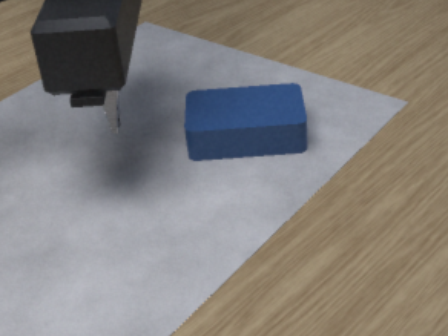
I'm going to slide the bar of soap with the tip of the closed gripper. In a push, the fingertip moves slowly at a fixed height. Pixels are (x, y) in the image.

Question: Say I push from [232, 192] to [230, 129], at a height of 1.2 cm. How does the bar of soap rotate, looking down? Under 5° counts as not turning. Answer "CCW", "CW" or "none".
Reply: CW
